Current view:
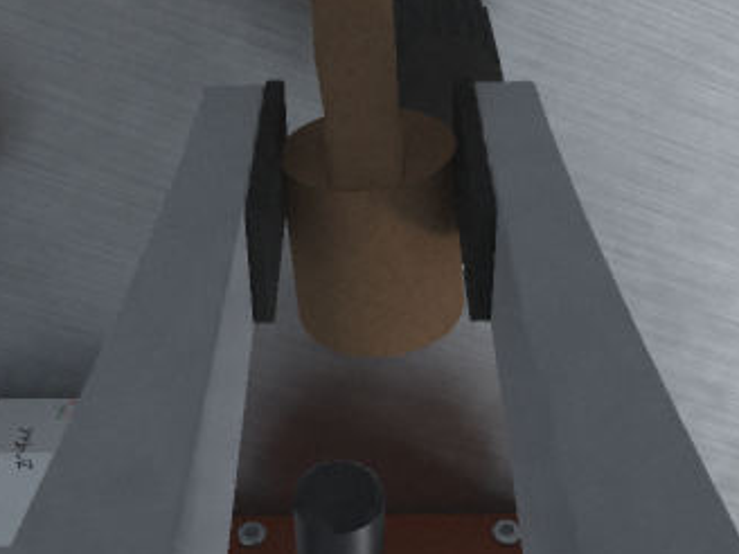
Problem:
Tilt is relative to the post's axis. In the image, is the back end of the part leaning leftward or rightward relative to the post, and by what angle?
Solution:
Leftward, 4°
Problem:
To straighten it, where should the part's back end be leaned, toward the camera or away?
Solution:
It should be leaned toward the camera.
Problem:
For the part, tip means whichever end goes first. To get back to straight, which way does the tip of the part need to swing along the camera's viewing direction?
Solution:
Away from the camera
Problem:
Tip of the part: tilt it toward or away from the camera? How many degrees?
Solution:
Away, 3°
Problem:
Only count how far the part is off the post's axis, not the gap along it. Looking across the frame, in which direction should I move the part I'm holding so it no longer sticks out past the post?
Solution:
To the left.
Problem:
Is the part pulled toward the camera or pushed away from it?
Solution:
pushed
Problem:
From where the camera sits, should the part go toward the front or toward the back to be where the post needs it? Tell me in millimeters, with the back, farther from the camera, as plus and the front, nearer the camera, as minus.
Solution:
-1 mm
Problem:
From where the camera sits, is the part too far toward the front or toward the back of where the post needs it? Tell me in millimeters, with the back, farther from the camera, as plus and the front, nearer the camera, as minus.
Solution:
+1 mm
